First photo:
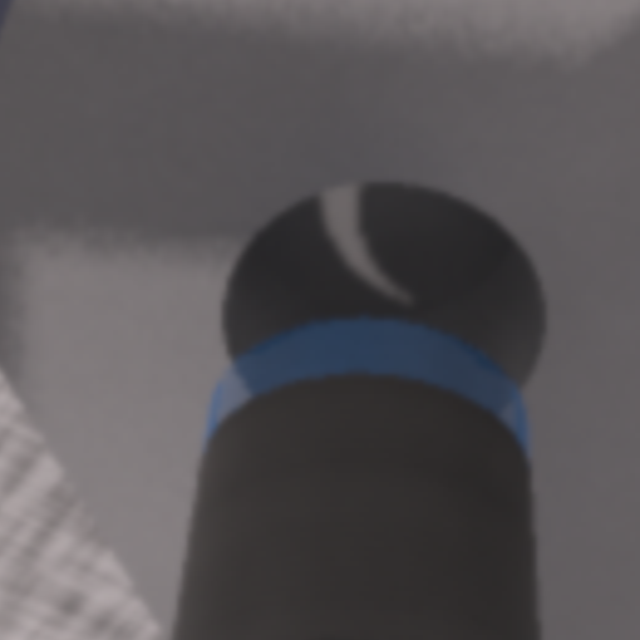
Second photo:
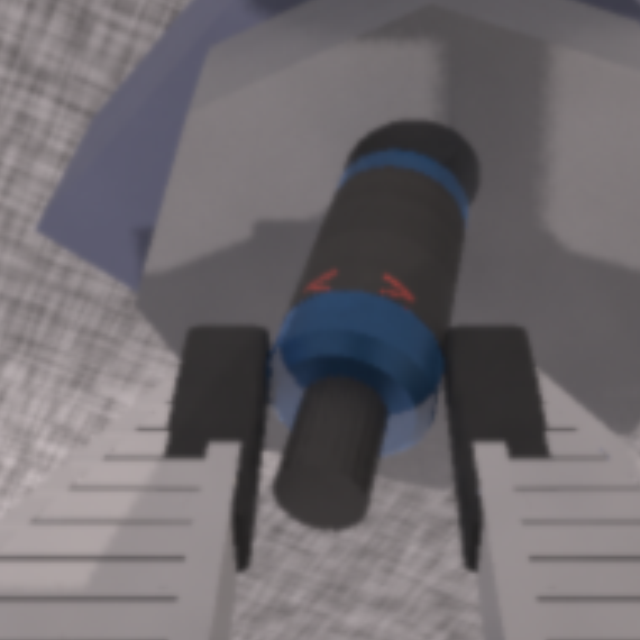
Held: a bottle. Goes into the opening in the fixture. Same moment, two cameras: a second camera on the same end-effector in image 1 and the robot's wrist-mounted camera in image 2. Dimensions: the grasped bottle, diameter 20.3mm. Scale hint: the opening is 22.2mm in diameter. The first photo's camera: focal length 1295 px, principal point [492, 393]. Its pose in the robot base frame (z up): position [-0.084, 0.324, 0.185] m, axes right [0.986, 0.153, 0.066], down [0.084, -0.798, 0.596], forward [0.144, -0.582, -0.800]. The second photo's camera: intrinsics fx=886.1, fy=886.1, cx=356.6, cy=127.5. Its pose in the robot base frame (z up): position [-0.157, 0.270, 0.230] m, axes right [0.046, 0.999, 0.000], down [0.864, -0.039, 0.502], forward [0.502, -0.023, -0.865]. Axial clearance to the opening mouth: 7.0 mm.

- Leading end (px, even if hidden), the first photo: [371, 408]
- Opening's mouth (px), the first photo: [385, 327]
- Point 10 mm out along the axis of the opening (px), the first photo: [385, 416]
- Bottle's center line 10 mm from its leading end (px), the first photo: [364, 533]
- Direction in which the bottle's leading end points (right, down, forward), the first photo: [-0.02, -0.74, 0.67]
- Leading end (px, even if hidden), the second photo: [402, 200]
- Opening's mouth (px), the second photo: [411, 178]
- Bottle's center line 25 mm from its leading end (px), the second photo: [372, 308]
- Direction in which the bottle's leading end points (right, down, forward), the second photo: [0.20, -0.49, 0.85]
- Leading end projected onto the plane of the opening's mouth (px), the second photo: [400, 175]
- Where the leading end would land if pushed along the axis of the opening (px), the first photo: [371, 347]
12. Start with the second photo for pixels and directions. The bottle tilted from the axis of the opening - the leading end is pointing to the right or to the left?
Right
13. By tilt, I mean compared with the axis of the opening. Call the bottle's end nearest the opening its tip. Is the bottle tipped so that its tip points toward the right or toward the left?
Its tip points toward the right.
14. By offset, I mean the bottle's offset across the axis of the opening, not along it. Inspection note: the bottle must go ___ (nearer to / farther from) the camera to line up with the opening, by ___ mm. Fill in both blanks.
Farther from, 0.9 mm
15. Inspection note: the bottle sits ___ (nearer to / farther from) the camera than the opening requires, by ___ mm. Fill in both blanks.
Nearer to, 0.9 mm
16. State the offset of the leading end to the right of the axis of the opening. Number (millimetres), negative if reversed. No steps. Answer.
-1.7
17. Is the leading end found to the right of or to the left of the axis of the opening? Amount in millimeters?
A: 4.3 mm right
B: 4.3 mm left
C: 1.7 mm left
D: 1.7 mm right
C
